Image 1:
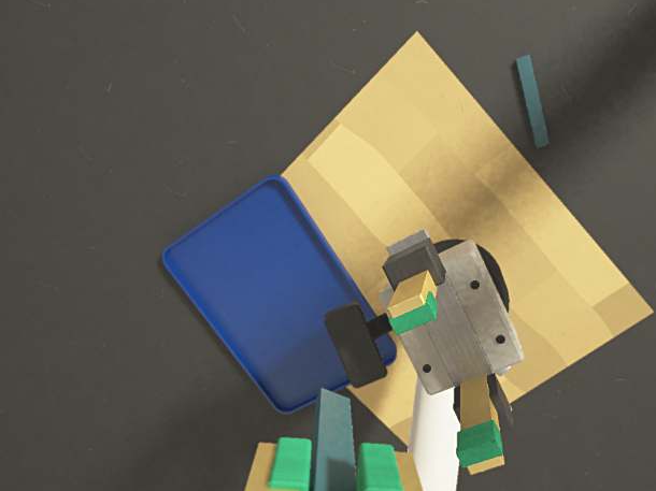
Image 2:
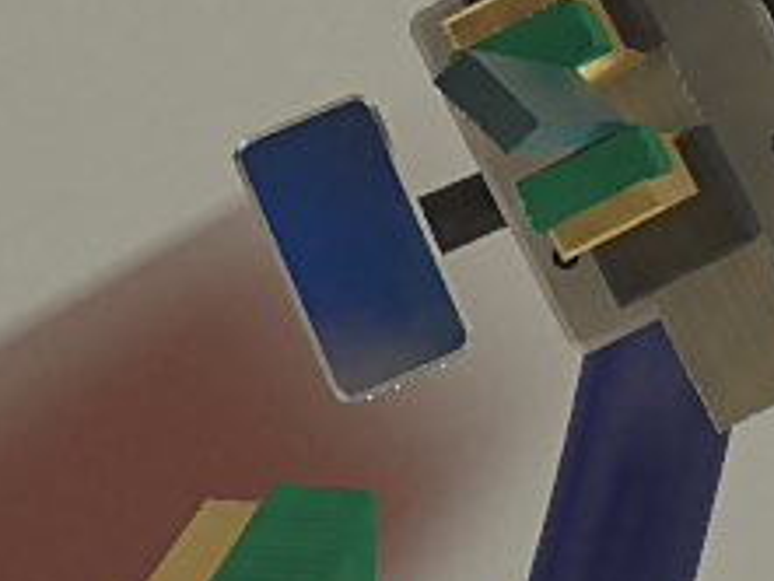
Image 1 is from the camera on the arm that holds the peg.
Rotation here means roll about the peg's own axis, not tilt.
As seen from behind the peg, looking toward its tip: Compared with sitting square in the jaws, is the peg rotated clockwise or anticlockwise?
clockwise
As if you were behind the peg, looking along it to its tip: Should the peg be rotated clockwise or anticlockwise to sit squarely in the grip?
anticlockwise
